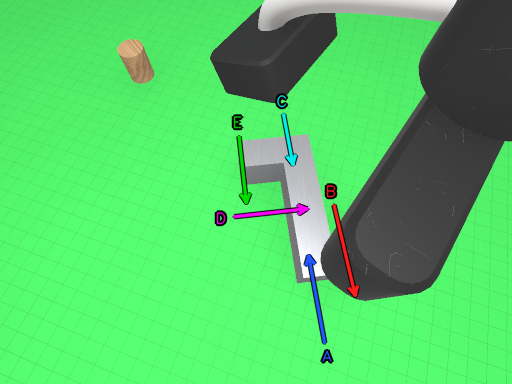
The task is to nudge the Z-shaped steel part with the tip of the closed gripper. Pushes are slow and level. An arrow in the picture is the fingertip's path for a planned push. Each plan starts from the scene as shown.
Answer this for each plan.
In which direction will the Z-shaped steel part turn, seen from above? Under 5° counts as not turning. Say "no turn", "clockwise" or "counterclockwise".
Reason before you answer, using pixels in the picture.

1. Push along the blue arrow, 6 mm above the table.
Center of mass: [302, 206]
Path: [324, 342] to [308, 256]
The line of the push goes through the center of mass.
That leaves almost no lever to turn it.
Answer: no turn

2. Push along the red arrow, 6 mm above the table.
Center of mass: [302, 206]
Path: [334, 205] to [355, 295]
Looking along the push, its line passes 27 mm left of the center of mass.
Pushing on the left turns it clockwise.
Answer: clockwise
